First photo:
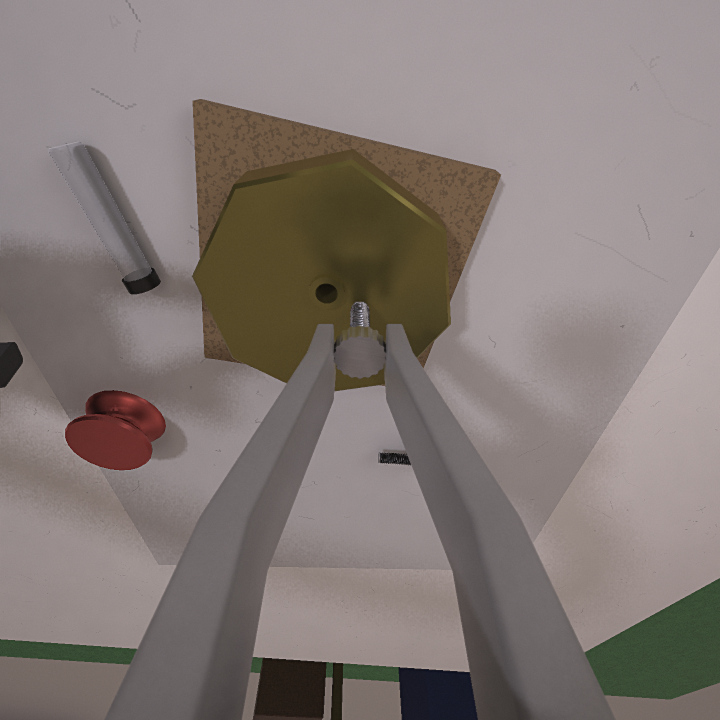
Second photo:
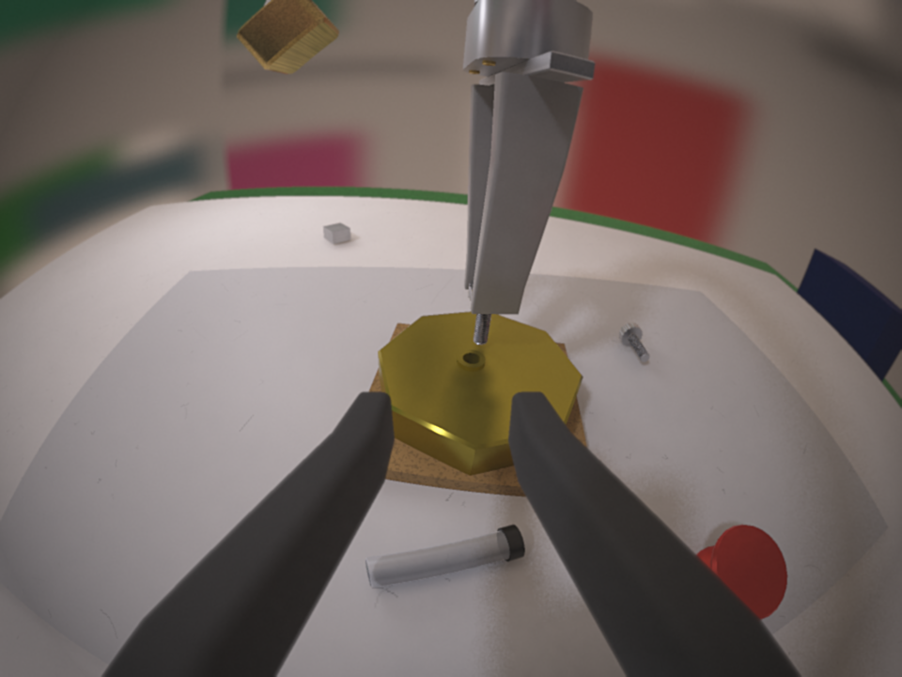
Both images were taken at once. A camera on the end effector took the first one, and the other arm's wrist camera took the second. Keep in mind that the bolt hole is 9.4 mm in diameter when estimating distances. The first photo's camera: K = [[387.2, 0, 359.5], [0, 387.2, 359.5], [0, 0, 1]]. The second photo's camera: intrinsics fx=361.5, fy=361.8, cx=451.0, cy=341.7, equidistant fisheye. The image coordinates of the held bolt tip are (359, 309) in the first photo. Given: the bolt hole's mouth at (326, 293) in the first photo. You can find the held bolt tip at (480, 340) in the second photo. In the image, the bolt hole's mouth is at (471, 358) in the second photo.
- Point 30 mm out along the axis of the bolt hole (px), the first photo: (320, 334)
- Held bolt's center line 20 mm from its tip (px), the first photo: (359, 335)
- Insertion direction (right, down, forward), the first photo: [0.00, -0.62, 0.79]
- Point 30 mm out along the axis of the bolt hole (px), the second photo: (478, 308)
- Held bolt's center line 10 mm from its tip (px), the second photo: (482, 325)
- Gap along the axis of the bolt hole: 1.1 mm
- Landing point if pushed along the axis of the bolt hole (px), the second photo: (480, 342)
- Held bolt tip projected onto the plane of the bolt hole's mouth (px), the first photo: (359, 307)
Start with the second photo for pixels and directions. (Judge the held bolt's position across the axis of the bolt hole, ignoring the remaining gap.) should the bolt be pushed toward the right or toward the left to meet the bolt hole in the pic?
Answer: toward the left
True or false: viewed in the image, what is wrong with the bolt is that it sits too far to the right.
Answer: True
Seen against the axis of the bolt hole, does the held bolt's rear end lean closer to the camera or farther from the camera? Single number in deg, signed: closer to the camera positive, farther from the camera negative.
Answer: 0
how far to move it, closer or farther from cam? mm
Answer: closer, 15.1 mm
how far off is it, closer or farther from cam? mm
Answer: farther, 15.1 mm
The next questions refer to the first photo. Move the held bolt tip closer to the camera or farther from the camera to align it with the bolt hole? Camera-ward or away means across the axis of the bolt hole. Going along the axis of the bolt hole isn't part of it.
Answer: Closer
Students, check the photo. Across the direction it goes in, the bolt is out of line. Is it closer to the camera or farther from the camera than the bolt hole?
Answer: Farther
